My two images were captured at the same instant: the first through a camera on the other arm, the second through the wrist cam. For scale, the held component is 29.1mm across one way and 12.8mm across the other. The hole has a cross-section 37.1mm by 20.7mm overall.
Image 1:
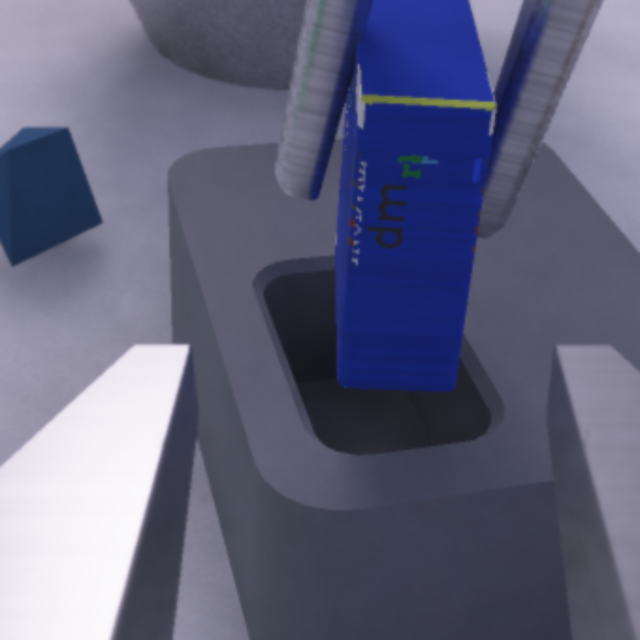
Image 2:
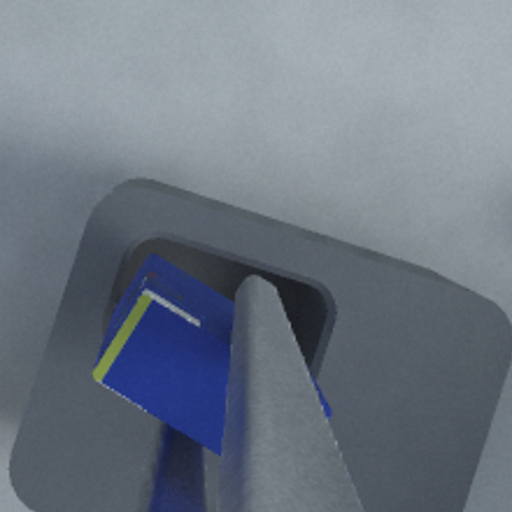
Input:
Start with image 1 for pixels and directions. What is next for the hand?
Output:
Turn the held component 14 degrees anticlockwise, as seen from its tail end. Then guide it straight in.
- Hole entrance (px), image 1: (371, 341)
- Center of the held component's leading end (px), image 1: (390, 312)
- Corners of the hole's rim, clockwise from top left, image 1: (256, 268), (407, 253), (505, 427), (325, 452)
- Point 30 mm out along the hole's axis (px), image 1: (389, 116)
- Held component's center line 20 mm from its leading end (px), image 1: (406, 160)
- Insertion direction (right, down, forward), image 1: [-0.07, 0.82, 0.56]
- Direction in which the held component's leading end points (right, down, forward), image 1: [-0.08, 0.82, 0.57]
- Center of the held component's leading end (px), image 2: (203, 327)
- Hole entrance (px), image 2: (220, 318)
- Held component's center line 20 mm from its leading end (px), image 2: (208, 362)
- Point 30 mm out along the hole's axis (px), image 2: (235, 368)
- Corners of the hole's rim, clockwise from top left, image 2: (139, 231), (336, 294), (300, 404), (102, 343)
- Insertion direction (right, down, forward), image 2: [-0.06, -0.01, 1.00]
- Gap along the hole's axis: 6 mm
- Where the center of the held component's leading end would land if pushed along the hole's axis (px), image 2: (202, 319)
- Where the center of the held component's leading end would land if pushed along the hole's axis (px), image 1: (386, 355)
